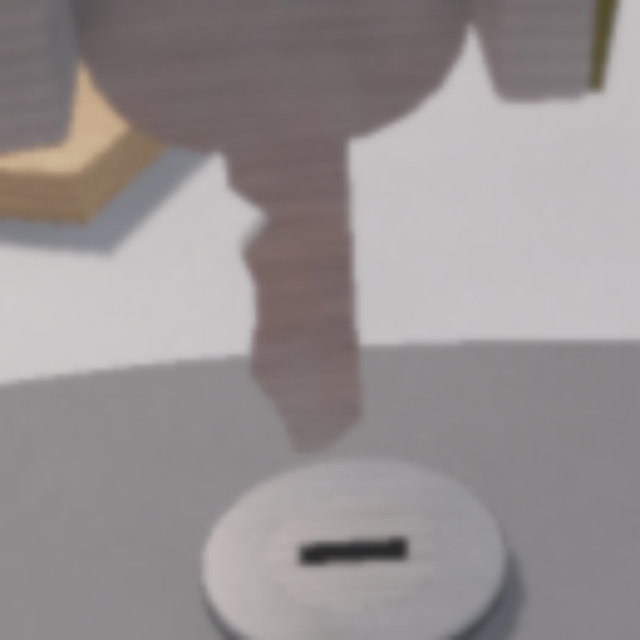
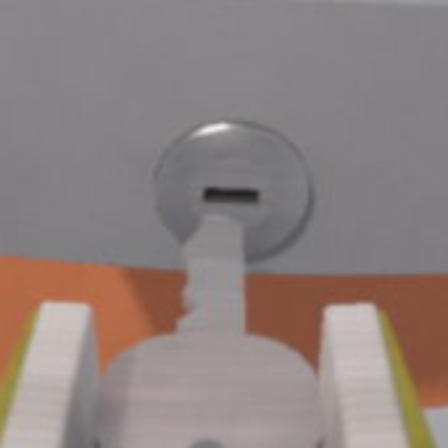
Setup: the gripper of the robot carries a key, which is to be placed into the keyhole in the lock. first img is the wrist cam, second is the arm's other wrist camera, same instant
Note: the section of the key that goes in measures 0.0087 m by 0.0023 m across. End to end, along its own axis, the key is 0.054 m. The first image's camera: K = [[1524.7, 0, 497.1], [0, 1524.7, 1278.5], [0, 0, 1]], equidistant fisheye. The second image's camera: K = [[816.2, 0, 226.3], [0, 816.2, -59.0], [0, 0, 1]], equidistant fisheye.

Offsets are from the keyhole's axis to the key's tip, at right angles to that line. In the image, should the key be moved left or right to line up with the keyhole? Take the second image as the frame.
Right
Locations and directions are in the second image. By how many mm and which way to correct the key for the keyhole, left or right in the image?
3 mm right
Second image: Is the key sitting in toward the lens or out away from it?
in
